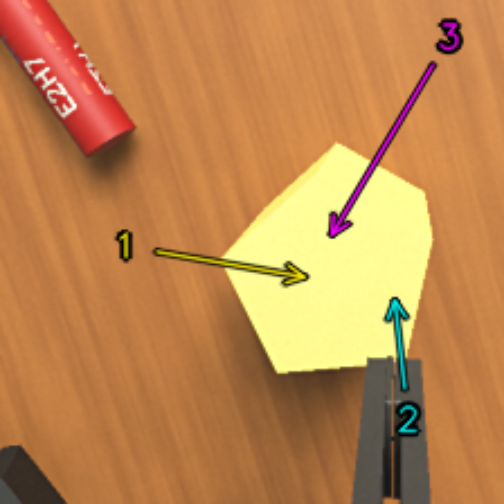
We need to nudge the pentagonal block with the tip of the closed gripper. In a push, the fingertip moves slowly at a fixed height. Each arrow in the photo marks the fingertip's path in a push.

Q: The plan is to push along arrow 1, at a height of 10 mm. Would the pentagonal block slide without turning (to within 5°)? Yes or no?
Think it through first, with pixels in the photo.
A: The push goes from (156, 251) to (304, 277).
In the photo, it goes mostly right.
The center of mass is at (339, 250). Projected to the push's height, it's at (344, 236).
The push's line passes below the center of mass.
Pushing right, below the center of mass, turns it counterclockwise.
Answer: No
